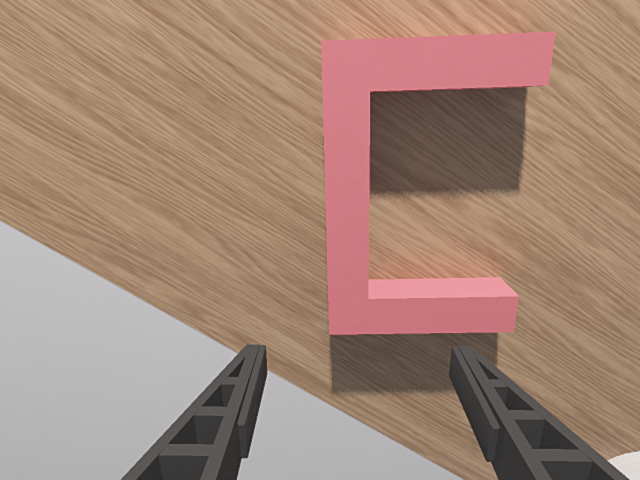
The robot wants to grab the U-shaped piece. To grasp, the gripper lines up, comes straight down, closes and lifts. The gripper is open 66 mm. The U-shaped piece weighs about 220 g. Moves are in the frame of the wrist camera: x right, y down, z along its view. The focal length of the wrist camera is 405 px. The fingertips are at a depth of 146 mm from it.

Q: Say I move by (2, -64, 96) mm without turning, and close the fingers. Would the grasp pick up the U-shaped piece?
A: Yes.

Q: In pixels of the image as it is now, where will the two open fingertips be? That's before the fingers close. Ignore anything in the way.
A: (291, 205) and (402, 205)

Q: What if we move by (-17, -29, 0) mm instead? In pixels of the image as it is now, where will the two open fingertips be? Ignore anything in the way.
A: (219, 280) and (401, 281)

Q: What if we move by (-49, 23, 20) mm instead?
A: (153, 401) and (313, 403)

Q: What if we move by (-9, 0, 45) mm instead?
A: (261, 331) and (400, 332)

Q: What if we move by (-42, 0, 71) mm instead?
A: (205, 320) and (328, 321)
